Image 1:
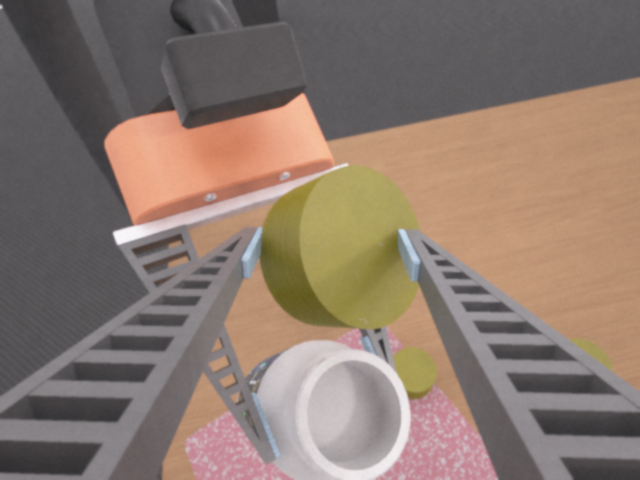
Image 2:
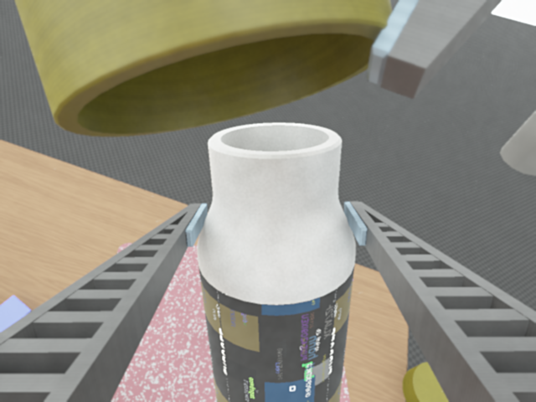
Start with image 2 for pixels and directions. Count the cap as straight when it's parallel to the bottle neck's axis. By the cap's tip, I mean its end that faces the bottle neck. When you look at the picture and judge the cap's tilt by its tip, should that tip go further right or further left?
The tip should go further left.
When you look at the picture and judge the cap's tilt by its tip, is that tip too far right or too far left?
The tip is too far right.
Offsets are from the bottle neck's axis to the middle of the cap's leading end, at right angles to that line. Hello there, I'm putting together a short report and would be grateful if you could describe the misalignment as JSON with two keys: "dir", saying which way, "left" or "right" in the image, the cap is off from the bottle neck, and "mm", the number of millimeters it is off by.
{"dir": "left", "mm": 8.8}
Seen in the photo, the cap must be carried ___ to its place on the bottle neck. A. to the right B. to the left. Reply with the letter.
A
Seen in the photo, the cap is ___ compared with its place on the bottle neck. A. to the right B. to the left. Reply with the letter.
B
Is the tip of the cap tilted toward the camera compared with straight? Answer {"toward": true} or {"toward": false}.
{"toward": true}
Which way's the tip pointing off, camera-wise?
Toward the camera.
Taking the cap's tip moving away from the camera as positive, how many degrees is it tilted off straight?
-18°
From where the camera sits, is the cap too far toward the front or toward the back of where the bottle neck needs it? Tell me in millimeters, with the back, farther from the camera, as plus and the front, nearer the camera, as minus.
-55.0 mm
